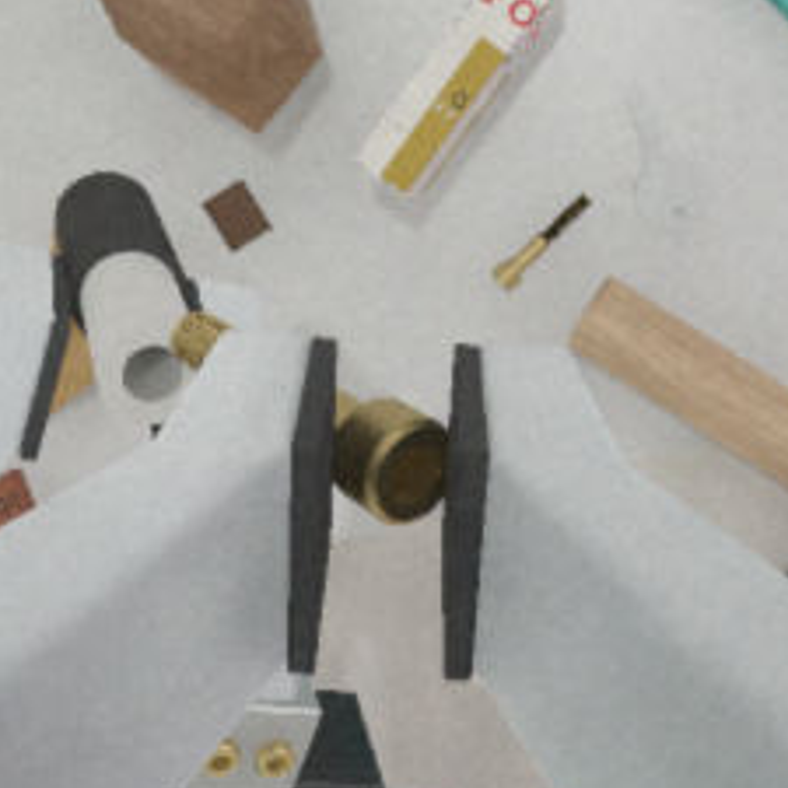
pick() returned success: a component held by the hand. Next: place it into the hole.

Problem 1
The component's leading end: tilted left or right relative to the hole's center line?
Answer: Left

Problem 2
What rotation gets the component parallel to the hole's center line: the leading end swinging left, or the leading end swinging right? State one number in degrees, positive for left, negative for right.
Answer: -18

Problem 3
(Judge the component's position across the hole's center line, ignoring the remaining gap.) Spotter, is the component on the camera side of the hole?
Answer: Yes

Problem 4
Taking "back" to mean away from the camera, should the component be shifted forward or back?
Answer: back
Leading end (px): [195, 336]
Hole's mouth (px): [153, 374]
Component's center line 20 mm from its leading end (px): [293, 398]
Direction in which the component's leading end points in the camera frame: [-0.60, -0.25, 0.76]
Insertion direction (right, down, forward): [-0.32, -0.32, 0.89]
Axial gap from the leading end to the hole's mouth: 2.2 mm
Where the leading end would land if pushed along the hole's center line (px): [192, 329]
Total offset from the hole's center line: 6.3 mm
